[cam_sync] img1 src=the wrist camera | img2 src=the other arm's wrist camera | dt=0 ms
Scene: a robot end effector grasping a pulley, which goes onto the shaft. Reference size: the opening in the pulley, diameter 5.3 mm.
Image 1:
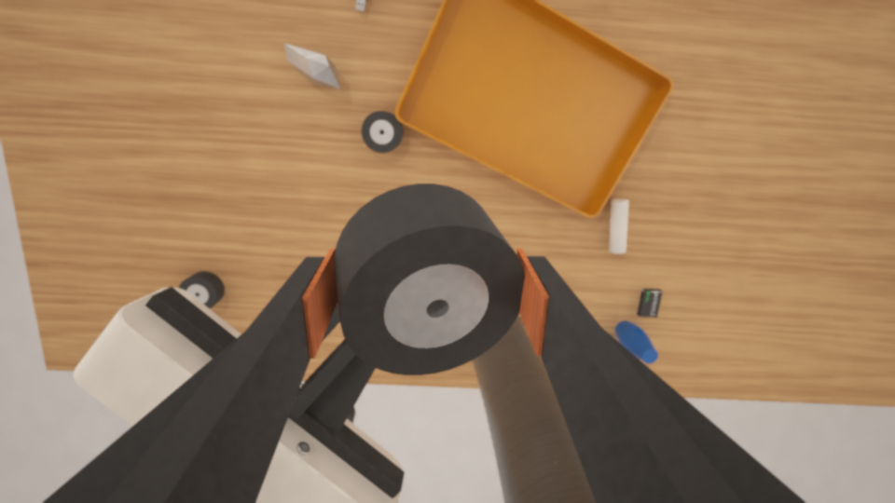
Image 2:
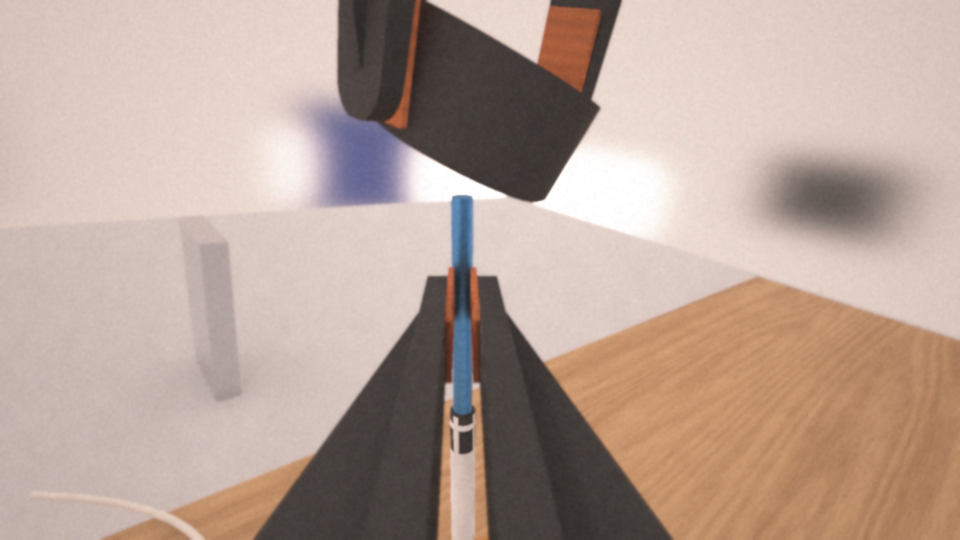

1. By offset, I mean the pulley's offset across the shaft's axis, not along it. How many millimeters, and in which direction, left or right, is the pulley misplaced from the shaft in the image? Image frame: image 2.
1.1 mm, left

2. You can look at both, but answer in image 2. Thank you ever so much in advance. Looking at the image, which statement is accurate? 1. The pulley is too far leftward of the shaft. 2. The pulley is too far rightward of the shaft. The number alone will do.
1

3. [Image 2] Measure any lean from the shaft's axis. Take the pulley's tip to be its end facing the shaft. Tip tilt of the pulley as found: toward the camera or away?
As found, the tip is tilted 2.7° away from the camera.

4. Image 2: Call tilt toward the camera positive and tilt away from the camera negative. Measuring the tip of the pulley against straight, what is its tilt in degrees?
-2.7°

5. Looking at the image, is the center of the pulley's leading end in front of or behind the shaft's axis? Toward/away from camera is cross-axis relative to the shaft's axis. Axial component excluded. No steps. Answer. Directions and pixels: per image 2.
In front

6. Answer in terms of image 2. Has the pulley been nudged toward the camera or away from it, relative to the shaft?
Toward it

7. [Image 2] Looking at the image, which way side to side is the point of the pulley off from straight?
Left

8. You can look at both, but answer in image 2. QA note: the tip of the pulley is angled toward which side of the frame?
Left
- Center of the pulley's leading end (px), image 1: (417, 256)
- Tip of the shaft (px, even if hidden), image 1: (426, 248)
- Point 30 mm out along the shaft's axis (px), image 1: (413, 279)
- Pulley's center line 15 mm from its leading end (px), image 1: (431, 291)
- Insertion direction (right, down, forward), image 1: [0.05, -0.23, 0.97]
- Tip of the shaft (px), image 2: (462, 196)
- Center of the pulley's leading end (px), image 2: (456, 151)
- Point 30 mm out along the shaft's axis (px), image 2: (461, 45)
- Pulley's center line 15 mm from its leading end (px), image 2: (491, 83)
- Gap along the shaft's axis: 9.7 mm
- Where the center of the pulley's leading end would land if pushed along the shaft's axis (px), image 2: (457, 197)
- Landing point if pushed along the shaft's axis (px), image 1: (421, 248)
